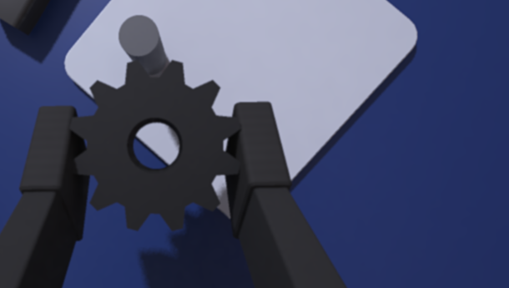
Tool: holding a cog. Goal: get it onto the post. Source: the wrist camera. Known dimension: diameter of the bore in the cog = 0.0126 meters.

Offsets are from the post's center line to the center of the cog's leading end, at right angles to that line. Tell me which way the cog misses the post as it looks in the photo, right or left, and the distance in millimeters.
Right, 5 millimeters

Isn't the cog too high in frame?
No

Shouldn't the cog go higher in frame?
Yes

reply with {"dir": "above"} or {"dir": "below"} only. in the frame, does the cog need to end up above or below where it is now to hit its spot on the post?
{"dir": "above"}

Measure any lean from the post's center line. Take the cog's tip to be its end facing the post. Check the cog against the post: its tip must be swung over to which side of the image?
Right

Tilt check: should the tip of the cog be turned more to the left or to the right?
right

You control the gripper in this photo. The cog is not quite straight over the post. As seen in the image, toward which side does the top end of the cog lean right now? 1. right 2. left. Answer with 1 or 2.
1

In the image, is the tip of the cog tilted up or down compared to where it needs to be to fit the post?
down
